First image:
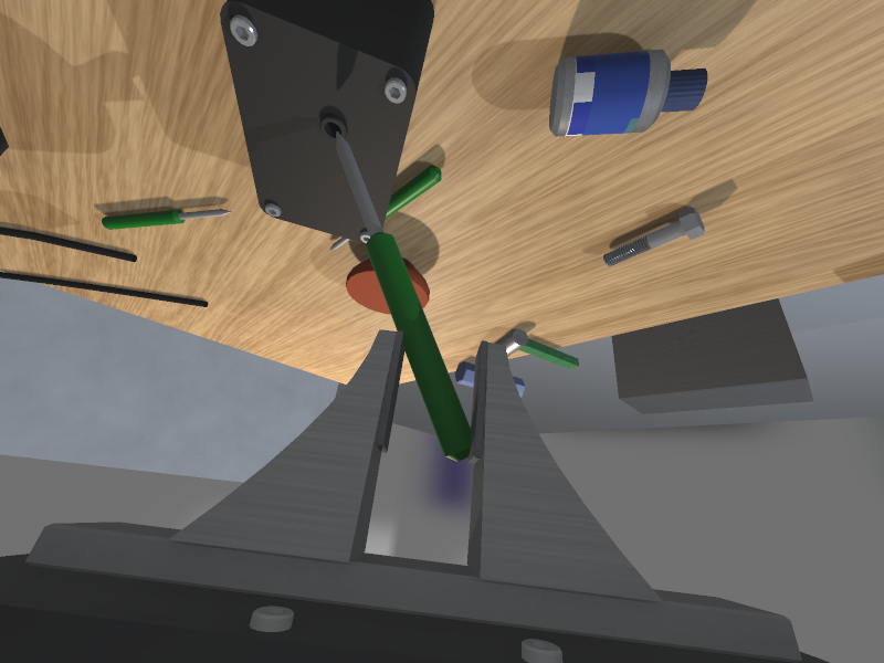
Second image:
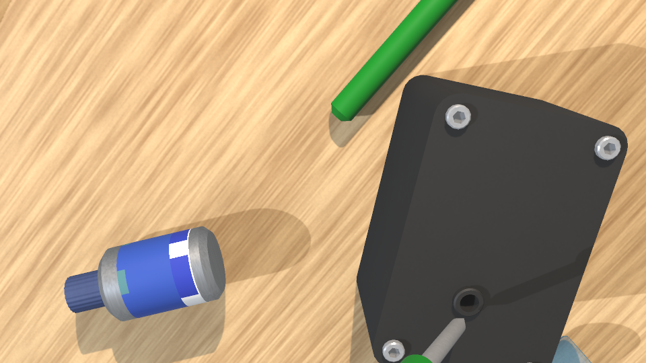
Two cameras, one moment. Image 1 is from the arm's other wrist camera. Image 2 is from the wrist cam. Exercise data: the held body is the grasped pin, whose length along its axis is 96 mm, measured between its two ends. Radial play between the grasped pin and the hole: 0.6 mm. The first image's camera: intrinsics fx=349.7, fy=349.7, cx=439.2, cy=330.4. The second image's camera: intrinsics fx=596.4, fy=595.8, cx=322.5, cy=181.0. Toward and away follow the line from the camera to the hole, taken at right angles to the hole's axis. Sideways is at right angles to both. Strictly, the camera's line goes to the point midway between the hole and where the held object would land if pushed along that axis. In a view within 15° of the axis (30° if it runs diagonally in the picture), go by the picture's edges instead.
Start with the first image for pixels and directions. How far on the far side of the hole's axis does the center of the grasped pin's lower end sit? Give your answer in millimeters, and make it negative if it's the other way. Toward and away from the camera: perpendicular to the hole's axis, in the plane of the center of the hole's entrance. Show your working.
The first image: tip at (337, 132), hole at (332, 130)
The second image: tip at (463, 319), hole at (469, 303)
Let g be the gap along the axis, d the offset away from the first image's camera, and s the offset to the right in the first image
s ≈ 1.2 mm
In the first image it looks -0.1 mm out along the axis: 0.64 g + 0.77 d - 0.01 s = -0.1
In the second image it looks 2.6 mm out along the axis: 0.53 g - 0.45 d - 0.72 s = 2.6
Solving: g = 3.8 mm, d = -3.3 mm
Final answer: -3.3
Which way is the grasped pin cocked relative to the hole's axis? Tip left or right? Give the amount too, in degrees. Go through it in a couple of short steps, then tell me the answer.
Tip at (337, 132)
50 mm back along its center line: (396, 284)
If it were straight, that would be at (284, 275)
The difference has a component of 108.3 px right
At about 4.27 px/mm, that's 108.3 / 4.27 = 25.4 mm
Its back end leans asin(25.4 / 50) = 31° that way, so its tip points left
Final answer: Left, 31 degrees
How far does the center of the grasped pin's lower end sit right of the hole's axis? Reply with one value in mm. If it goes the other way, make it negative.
1.2
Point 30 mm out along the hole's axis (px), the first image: (305, 204)
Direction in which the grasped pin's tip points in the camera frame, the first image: [-0.37, -0.91, 0.21]
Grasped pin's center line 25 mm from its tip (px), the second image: (435, 353)
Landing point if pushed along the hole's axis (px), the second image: (459, 312)
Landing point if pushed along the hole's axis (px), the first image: (340, 123)
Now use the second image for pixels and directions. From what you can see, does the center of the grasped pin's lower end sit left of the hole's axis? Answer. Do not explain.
Yes
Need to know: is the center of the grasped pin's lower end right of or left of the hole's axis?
Left
